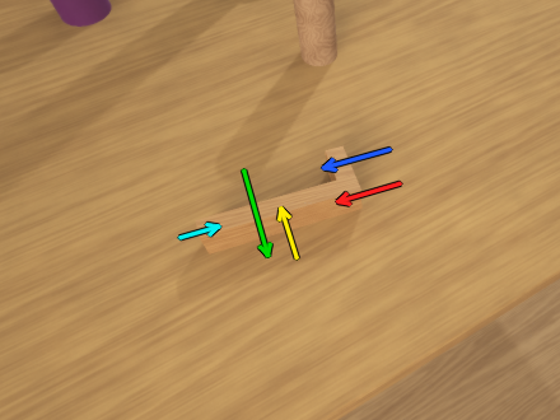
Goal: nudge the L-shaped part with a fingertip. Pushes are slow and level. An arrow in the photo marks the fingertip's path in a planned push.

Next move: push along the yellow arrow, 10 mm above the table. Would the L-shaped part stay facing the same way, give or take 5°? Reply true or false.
false
